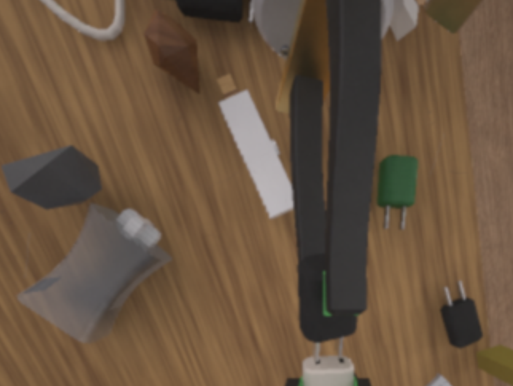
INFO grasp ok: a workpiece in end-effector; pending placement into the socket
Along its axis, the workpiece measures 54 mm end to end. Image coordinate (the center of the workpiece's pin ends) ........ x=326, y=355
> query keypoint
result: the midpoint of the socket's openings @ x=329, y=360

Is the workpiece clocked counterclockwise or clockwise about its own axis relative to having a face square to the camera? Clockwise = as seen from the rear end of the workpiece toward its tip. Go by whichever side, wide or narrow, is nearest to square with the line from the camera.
counterclockwise
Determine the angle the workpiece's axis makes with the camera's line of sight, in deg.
46°
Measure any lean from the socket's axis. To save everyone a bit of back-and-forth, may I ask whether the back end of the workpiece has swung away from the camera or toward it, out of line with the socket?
Toward
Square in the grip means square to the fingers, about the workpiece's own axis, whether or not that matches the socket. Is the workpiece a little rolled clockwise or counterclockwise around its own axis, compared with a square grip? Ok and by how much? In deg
Can't tell exactly from this view: somewhere between 4° clockwise and 24° counterclockwise. I'd look again from closer, or from another side.
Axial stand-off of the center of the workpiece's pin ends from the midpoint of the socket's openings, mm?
2.8 mm
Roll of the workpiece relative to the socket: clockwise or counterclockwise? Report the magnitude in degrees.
Can't tell exactly from this view: somewhere between 7° counterclockwise and 35° counterclockwise. A closer look or another angle would help.
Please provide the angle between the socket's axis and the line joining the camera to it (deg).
68°
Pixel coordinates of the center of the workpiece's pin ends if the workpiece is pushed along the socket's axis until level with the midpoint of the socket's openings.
x=326, y=360
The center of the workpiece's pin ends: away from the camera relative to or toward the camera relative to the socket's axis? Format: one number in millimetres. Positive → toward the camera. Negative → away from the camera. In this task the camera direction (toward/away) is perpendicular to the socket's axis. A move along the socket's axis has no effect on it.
-0.7
